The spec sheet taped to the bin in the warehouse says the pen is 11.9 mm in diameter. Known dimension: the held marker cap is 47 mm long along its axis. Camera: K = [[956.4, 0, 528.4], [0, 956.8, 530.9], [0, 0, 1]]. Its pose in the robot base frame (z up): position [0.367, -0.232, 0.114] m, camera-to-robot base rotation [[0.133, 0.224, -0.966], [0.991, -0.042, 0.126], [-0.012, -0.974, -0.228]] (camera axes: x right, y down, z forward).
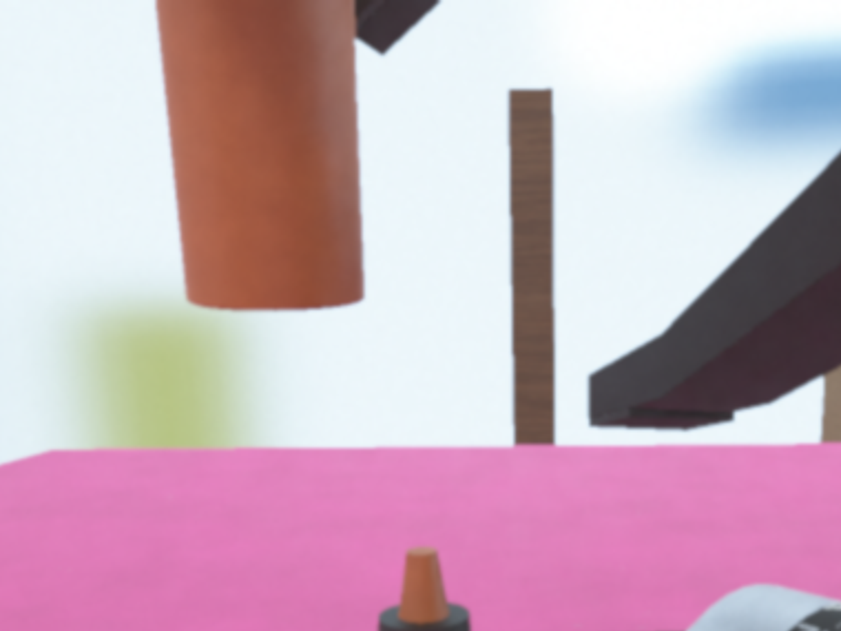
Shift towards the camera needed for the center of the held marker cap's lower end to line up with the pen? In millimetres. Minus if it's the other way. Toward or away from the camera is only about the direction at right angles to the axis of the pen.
-6
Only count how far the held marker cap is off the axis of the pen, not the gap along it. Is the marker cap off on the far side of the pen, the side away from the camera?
No
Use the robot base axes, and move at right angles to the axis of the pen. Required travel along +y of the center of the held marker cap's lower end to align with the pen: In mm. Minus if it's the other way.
+13
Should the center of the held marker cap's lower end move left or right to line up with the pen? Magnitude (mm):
right, 14 mm
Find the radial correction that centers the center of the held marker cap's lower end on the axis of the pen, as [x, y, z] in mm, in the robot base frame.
[-7.0, 13.3, 0.0]
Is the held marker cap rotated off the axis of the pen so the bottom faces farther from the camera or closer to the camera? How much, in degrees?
farther, 8 deg
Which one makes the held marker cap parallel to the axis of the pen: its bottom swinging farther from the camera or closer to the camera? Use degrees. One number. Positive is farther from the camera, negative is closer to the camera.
-8
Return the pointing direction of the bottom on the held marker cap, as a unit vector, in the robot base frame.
[-0.14, -0.01, -0.99]
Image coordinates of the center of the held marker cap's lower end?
(277, 299)
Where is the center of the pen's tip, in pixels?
(421, 550)
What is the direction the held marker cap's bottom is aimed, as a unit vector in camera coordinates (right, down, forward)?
[-0.02, 0.93, 0.36]
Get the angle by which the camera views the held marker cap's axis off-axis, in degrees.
83 deg
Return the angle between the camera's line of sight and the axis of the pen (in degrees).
76 deg
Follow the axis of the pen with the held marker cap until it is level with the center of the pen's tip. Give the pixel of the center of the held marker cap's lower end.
(296, 572)
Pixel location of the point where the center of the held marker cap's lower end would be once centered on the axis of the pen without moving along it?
(411, 298)
